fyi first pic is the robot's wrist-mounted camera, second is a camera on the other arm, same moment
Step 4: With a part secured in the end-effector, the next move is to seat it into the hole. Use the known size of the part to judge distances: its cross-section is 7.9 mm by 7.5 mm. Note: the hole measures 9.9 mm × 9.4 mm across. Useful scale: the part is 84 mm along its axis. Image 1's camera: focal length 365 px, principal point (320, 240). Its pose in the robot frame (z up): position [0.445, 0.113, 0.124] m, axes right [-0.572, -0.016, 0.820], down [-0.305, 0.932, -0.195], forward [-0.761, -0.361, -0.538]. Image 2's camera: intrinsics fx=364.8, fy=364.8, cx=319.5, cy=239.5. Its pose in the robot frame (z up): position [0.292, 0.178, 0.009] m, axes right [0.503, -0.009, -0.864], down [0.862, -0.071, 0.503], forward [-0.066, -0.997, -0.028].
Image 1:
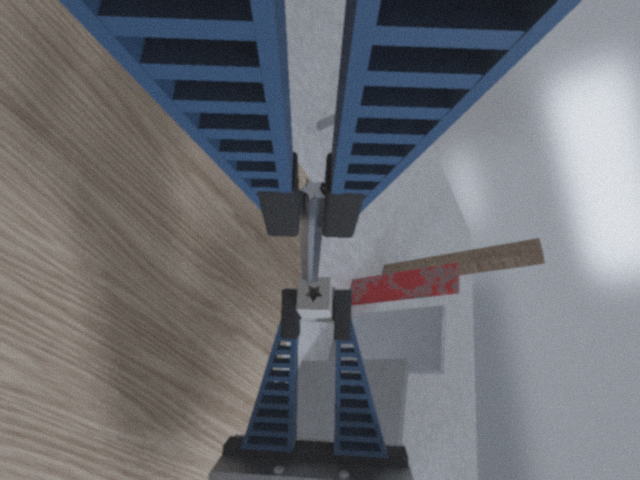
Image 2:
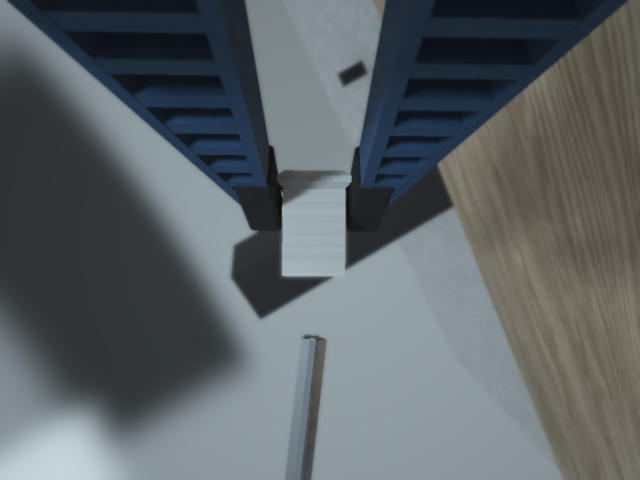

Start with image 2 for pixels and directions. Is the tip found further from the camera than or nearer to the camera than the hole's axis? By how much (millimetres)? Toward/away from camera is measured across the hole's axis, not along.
further, 2.4 mm
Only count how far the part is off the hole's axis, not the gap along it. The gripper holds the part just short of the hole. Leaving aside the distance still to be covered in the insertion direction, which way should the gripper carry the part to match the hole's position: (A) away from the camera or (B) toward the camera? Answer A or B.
B
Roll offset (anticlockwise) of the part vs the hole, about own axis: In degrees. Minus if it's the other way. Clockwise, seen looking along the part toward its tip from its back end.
-10
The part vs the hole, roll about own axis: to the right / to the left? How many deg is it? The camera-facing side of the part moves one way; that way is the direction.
right, 10°
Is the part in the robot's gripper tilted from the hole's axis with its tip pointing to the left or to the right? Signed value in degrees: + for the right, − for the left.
6
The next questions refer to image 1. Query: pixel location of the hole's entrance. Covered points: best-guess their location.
(313, 293)
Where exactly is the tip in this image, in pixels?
(310, 278)
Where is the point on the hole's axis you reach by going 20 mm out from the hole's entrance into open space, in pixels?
(309, 282)
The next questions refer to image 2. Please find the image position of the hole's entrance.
(313, 274)
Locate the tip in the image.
(313, 336)
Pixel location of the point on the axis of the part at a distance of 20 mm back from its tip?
(305, 404)
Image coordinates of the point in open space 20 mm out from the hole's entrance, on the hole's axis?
(313, 343)
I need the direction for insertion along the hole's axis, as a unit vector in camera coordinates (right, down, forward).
[0.01, -1.00, 0.05]
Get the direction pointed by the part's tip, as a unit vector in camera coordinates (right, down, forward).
[0.11, -0.99, 0.05]
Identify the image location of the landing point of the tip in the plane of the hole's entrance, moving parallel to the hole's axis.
(313, 274)
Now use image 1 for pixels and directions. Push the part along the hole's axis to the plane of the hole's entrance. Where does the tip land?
(313, 288)
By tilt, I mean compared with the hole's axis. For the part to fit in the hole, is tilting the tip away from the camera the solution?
No
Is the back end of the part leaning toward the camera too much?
Yes
